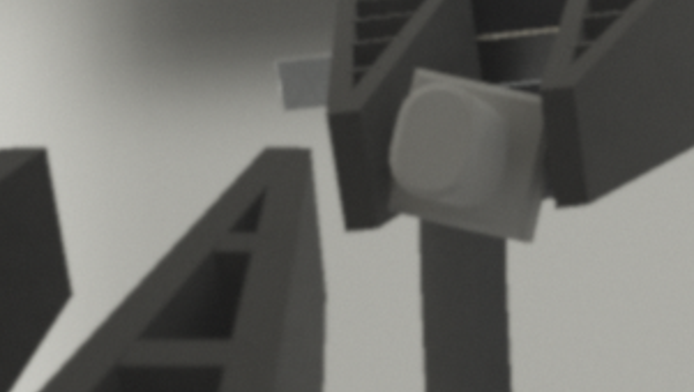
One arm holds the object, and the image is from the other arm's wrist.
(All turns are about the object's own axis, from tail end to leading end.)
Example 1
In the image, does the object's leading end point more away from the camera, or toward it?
Toward
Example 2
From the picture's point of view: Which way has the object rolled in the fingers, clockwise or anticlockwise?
Clockwise
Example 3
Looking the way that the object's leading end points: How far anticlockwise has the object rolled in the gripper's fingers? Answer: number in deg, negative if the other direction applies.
19
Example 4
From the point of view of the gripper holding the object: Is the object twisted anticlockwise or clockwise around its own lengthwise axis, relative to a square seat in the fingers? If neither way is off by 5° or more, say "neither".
Anticlockwise
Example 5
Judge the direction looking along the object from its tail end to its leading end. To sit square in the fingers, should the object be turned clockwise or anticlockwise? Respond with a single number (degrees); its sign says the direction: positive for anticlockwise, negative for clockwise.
-19
